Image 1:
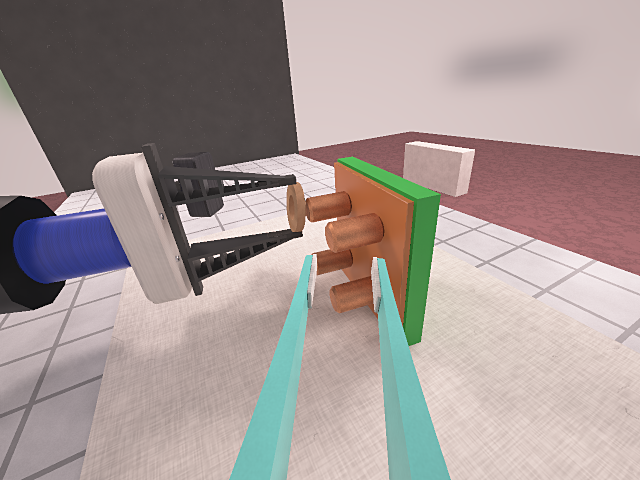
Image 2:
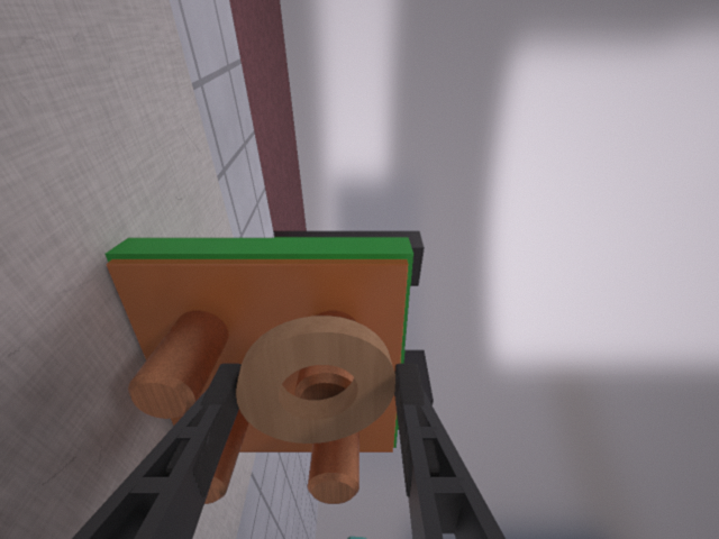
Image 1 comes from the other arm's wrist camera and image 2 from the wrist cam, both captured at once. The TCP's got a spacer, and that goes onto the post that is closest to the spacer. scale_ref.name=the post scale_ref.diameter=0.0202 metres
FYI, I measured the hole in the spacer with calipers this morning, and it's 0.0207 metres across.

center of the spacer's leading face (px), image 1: (299, 207)
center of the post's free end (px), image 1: (307, 210)
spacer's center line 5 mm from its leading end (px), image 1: (293, 207)
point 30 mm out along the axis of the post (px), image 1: (269, 218)
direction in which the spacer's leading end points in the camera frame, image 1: [0.95, -0.09, 0.31]
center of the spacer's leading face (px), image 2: (318, 374)
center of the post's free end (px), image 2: (326, 401)
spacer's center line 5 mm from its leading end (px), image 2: (318, 389)
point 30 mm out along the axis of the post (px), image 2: (315, 509)
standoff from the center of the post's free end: 3.0 mm
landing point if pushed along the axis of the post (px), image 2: (319, 366)
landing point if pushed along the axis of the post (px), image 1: (302, 206)
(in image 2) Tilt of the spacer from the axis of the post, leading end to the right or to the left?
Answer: left
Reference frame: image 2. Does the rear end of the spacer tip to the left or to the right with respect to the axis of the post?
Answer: right
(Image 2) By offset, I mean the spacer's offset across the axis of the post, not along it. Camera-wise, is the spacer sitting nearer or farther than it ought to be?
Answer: nearer
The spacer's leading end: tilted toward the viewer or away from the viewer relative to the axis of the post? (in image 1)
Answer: away
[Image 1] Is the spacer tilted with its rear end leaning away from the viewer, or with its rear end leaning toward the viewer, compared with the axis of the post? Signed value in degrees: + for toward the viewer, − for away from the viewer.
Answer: 3.3
